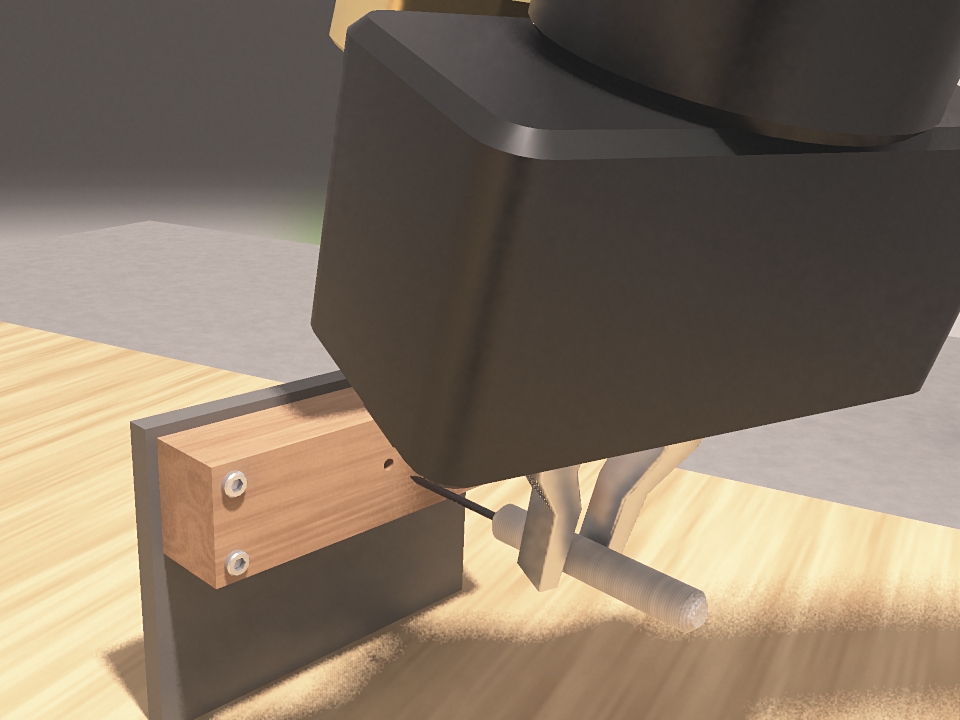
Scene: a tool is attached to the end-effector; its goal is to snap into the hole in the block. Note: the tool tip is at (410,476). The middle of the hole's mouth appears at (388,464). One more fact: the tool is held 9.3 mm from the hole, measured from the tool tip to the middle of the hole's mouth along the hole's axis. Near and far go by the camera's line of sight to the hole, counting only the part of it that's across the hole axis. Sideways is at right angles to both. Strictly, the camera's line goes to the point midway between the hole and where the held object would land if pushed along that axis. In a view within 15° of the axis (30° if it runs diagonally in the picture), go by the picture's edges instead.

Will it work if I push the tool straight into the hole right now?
No. Shift the tool 1 mm toward the top of the picture. Then guide it straight in.
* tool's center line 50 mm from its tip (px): (548,542)
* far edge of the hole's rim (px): (392,466)
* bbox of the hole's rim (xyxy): [383, 458, 393, 470]
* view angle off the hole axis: 47 deg
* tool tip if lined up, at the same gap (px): (411,474)
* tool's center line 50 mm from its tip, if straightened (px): (552,540)
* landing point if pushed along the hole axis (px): (387,466)
